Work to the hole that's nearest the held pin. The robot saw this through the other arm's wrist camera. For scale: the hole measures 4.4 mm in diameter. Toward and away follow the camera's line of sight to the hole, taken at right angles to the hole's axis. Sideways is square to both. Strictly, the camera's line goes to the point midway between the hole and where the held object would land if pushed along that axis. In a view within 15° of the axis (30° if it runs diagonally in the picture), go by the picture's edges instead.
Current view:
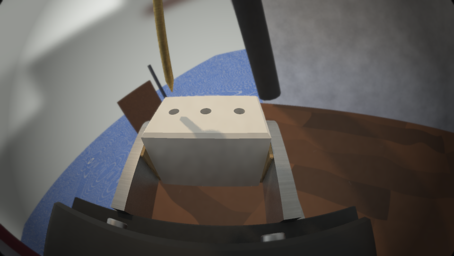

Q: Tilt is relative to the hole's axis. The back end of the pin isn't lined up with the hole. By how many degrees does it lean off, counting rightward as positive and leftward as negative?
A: -2°

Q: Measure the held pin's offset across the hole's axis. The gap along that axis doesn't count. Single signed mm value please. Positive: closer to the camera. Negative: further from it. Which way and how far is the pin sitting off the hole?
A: 1

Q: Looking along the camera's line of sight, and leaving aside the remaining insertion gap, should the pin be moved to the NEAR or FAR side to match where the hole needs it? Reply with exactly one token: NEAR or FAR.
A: FAR

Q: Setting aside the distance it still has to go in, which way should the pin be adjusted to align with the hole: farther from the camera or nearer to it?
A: Farther

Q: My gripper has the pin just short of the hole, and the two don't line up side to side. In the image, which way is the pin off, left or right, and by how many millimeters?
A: Right, 1 mm
